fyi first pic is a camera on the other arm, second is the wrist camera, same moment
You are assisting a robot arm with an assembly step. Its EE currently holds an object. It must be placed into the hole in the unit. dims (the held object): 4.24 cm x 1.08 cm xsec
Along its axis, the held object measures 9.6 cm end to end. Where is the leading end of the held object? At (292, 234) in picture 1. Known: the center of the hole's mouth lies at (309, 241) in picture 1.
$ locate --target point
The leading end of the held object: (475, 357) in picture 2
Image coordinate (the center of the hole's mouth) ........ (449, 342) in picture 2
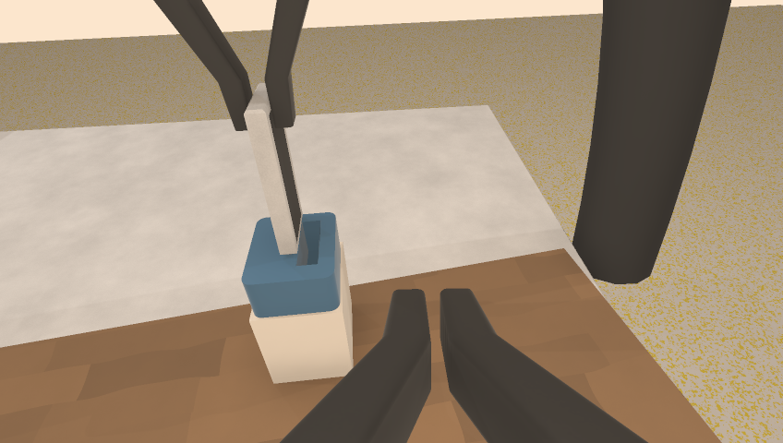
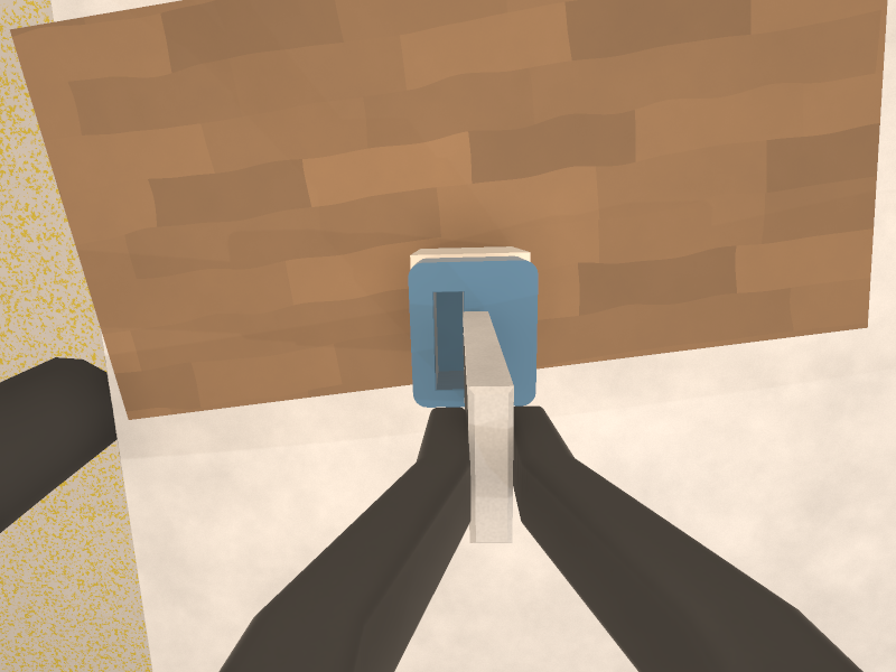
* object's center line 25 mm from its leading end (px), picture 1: (285, 204)
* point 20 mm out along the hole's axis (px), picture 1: (304, 217)
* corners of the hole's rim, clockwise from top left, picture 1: (301, 221), (320, 219), (317, 263), (296, 265)
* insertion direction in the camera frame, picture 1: [0.03, 0.79, 0.62]
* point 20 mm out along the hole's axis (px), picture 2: (449, 354)
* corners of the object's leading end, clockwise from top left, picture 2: (466, 314), (484, 313), (484, 399), (467, 399)
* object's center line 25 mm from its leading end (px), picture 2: (478, 375)
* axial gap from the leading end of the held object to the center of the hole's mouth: 0.0011 m
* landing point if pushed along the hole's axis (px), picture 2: (475, 356)
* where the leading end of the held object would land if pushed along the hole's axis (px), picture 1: (292, 235)
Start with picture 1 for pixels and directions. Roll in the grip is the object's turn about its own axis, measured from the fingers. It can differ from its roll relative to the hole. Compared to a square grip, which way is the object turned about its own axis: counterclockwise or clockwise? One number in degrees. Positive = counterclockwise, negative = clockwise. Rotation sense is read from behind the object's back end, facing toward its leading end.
0
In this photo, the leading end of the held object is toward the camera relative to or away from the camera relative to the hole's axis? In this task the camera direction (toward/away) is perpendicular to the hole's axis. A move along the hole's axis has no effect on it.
away
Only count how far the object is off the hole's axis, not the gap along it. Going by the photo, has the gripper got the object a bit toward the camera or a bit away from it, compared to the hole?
A bit away from the camera, 9.3 mm.
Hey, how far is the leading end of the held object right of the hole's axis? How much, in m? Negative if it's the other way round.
-0.0098
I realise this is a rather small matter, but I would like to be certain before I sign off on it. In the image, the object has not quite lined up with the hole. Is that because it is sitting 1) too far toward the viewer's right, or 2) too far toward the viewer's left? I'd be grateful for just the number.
2
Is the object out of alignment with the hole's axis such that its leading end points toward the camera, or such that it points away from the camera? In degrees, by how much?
toward, 1 deg
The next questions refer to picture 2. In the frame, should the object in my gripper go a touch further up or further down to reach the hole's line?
up
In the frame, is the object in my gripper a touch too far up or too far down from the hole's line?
down
